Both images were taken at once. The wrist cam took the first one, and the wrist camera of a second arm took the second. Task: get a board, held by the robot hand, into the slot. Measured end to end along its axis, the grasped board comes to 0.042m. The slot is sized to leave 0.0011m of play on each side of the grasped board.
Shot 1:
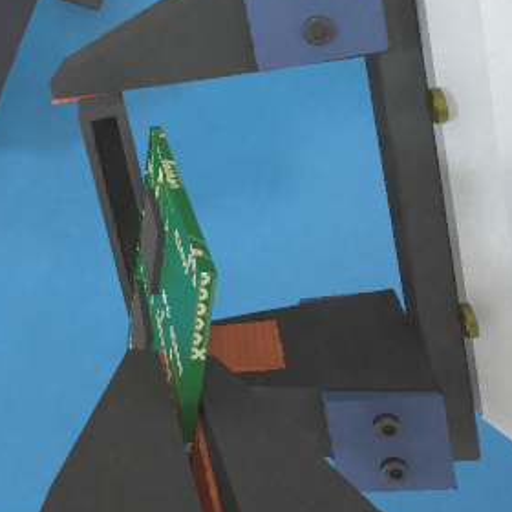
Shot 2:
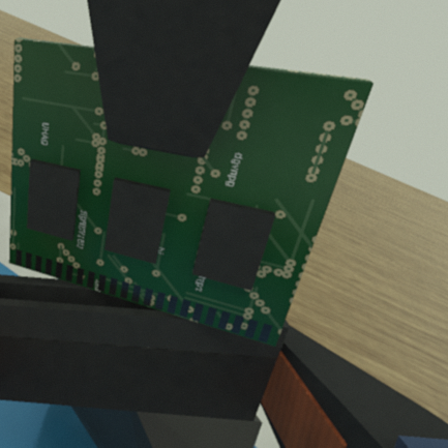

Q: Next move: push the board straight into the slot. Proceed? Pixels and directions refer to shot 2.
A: No. Turn the board 18° anticlockwise, as seen from its tail end. Then guide it straight in.
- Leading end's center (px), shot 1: (140, 265)
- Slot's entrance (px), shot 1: (138, 262)
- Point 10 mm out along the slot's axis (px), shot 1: (144, 297)
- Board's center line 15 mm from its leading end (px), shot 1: (150, 321)
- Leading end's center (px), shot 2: (129, 298)
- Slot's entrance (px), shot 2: (131, 299)
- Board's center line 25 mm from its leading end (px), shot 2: (151, 171)
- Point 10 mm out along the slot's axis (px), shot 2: (139, 252)
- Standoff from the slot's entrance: 0 mm
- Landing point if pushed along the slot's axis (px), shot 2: (129, 299)
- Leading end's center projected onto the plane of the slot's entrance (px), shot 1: (139, 264)
